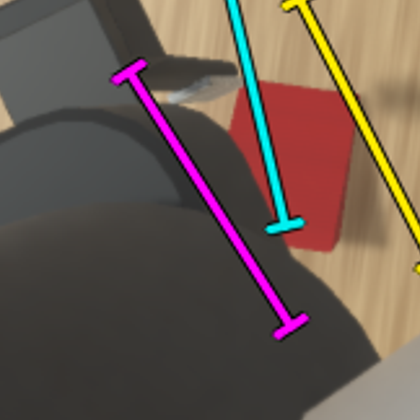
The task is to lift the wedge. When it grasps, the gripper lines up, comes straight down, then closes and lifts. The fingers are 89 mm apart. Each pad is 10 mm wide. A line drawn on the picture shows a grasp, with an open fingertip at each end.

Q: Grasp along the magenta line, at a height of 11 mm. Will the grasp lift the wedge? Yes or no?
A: No
